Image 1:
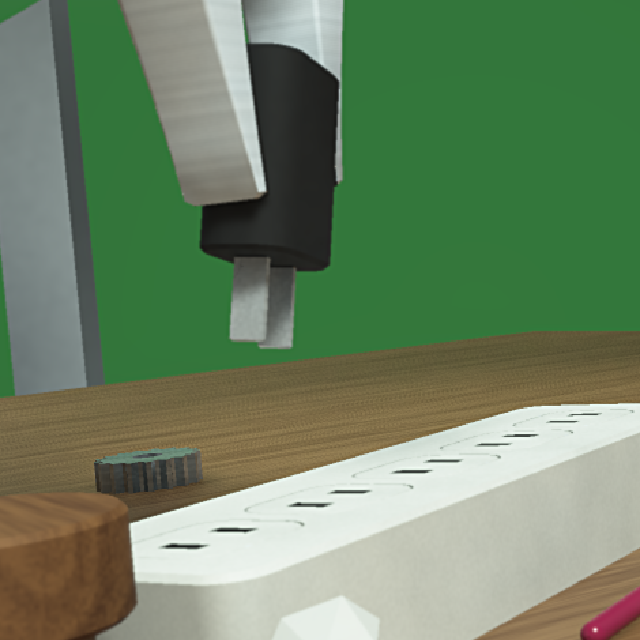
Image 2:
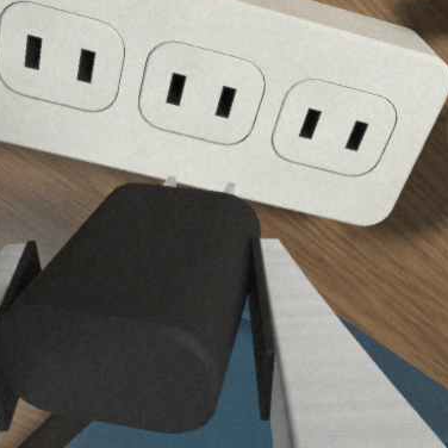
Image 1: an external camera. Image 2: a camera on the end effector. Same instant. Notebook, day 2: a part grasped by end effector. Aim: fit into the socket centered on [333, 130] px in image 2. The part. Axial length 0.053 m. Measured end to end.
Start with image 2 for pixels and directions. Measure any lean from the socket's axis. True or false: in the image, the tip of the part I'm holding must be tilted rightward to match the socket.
False
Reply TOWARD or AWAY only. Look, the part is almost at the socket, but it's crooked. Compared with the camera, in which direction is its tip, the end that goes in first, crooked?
AWAY
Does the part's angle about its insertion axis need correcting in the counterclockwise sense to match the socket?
No.
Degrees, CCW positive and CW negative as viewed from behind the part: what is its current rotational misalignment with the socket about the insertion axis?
14°
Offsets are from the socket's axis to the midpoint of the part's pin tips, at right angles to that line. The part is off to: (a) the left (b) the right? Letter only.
a
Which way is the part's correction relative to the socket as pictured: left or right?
Right
